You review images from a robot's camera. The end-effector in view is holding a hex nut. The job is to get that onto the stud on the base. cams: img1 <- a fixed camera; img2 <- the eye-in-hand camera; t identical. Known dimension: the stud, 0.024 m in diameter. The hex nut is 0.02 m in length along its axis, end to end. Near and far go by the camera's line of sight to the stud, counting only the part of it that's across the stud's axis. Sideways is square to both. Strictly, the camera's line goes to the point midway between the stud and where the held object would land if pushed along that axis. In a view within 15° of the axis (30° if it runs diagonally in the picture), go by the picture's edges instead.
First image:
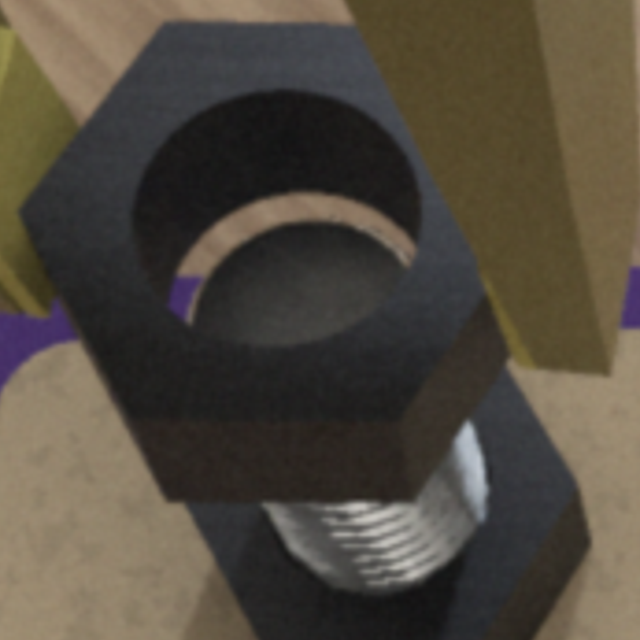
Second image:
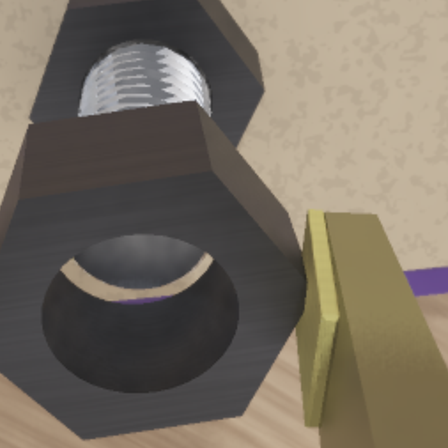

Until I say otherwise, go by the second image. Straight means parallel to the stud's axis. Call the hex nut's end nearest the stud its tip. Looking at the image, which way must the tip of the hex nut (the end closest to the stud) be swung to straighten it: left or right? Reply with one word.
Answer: right

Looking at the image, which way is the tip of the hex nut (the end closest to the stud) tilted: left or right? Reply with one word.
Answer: left

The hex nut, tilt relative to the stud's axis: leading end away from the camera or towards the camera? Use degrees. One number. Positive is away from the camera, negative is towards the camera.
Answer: 1
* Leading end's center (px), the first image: [302, 312]
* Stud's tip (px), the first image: [306, 322]
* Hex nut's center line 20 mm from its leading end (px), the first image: [278, 217]
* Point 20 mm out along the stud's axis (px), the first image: [264, 227]
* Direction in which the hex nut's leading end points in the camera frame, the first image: [-0.07, 0.39, 0.92]
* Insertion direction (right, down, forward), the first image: [0.01, 0.40, 0.92]
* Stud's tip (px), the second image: [136, 228]
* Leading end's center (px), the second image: [135, 234]
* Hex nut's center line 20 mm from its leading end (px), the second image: [141, 316]
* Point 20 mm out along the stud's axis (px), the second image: [129, 309]
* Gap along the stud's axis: 2 mm
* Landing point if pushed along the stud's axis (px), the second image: [135, 227]
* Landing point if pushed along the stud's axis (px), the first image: [305, 320]

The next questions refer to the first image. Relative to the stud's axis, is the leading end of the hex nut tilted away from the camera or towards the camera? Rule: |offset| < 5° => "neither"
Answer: neither

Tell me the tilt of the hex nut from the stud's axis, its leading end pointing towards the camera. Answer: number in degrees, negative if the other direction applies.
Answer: -2

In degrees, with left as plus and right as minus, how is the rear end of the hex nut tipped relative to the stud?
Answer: -4°

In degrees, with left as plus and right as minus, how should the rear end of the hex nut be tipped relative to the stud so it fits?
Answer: +4°
